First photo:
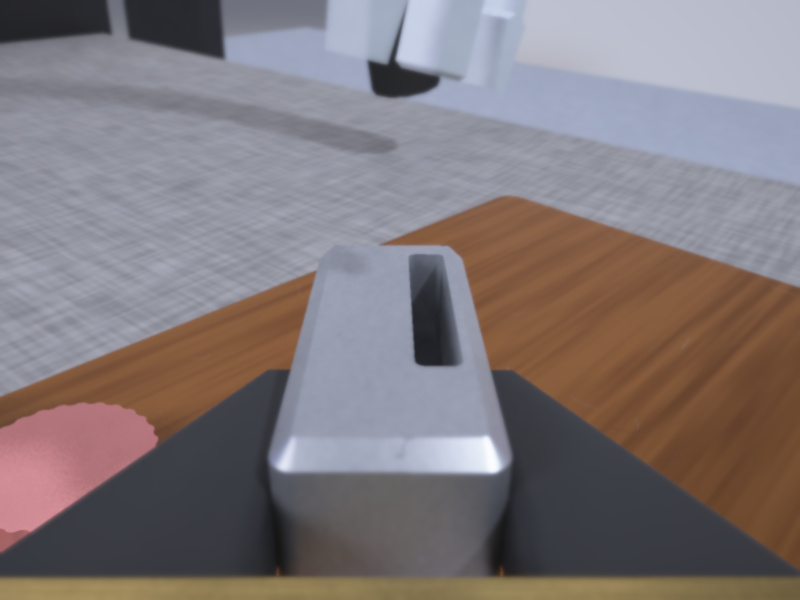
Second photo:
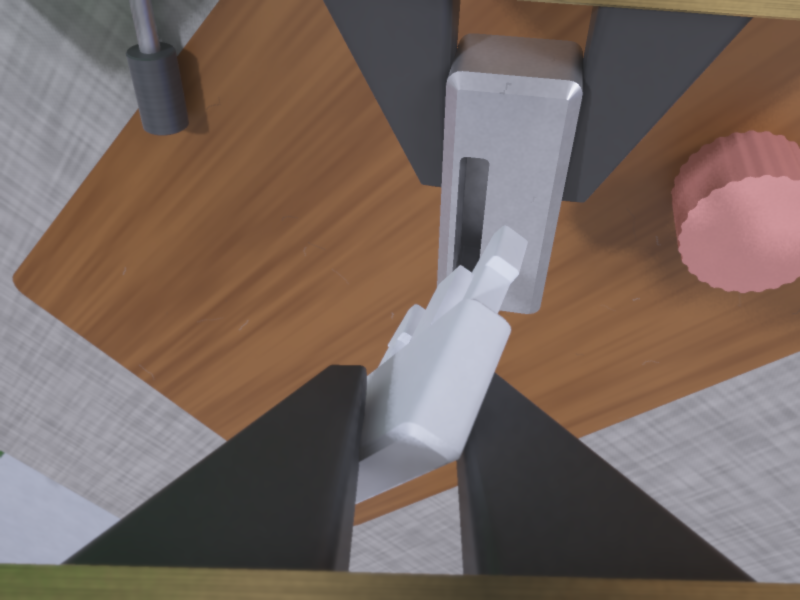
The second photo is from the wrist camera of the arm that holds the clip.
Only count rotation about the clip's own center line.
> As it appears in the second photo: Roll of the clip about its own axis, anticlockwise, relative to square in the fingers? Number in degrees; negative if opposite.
-28.1
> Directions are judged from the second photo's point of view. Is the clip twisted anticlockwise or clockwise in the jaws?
clockwise
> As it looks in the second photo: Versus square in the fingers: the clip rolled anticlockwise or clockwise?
clockwise
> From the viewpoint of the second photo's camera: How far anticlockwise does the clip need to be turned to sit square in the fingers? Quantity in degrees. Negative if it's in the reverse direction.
28.1
